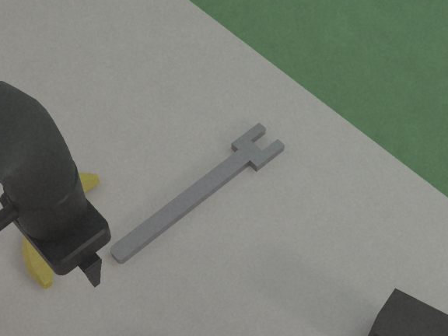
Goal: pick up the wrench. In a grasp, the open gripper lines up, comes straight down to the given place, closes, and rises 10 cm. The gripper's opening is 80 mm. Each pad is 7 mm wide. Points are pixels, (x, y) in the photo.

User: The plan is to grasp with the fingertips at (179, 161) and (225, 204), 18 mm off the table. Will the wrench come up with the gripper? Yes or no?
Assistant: No
